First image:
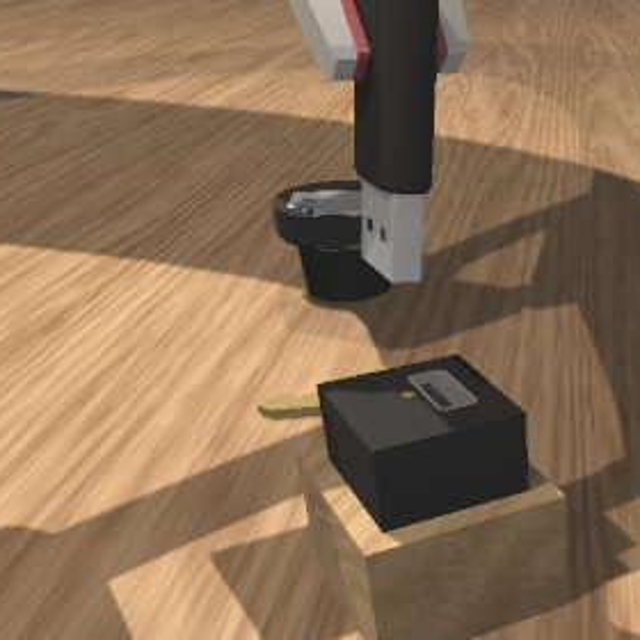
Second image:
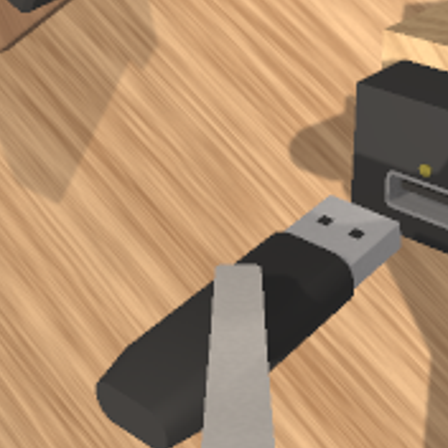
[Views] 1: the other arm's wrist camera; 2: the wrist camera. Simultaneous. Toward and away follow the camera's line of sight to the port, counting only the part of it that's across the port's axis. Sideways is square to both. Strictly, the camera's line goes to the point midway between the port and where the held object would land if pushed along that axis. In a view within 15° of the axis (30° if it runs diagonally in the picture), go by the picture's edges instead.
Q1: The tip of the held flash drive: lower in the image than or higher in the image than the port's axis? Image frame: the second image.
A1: higher

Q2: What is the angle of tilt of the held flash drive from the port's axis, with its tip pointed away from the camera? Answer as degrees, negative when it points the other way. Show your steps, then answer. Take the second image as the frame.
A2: If it were straight, the held flash drive would be seen about 43° from end-on
It's seen about 49° from end-on
Its tail end leans 49 - 43 = 6° farther from the camera, so its tip points closer to the camera
Answer: -6

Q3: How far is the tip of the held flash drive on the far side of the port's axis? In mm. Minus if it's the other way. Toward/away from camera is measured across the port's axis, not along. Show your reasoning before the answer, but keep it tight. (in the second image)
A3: The second image: tip at (365, 220), port at (423, 200)
The first image: tip at (390, 270), port at (442, 389)
Let g be the gap along the axis, d the offset away from the second image's camera, and s the offset downward in the second image
s ≈ -2.4 mm
In the second image it looks 8.3 mm out along the axis: 0.64 g + 0.77 d + 0.01 s = 8.3
In the first image it looks 17.2 mm out along the axis: 0.91 g - 0.16 d + 0.39 s = 17.2
Solving: g = 19.0 mm, d = -5.0 mm
Answer: -5.0

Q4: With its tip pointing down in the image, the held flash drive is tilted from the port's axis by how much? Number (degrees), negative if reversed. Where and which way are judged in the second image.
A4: -5

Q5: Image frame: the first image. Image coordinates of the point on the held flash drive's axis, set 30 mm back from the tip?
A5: (395, 34)

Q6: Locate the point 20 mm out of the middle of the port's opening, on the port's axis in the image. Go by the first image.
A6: (431, 261)

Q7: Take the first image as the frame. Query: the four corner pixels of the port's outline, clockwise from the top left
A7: (410, 377), (441, 371), (474, 401), (442, 409)

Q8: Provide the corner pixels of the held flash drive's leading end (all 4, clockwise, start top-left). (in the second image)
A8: (330, 193), (401, 221), (401, 248), (331, 219)

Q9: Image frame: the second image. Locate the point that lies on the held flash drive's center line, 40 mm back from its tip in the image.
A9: (166, 386)

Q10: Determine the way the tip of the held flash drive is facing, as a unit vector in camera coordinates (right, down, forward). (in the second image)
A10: [0.66, -0.39, 0.65]

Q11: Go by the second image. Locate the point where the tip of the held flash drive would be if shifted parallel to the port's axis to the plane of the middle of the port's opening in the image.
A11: (436, 173)

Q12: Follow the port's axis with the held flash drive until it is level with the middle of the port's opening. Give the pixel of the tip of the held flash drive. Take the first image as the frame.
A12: (404, 392)

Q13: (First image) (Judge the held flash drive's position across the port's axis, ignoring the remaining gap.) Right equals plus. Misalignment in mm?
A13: -5.8 mm

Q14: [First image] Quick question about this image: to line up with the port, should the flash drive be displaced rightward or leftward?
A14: It should be displaced rightward.
